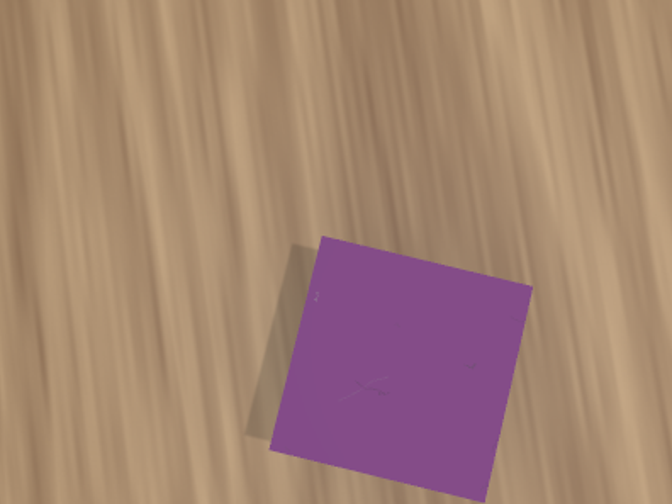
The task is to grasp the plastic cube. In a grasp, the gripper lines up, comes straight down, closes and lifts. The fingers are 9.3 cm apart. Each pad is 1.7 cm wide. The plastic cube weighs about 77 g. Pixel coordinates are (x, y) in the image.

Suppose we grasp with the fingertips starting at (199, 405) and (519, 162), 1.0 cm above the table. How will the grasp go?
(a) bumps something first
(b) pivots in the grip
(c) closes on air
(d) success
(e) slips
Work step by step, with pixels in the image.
Way in: clear.
The fingers overlap it by 3.5 cm from their tips.
They meet a corner or a slope.
That's too steep for friction to hold.
Answer: e
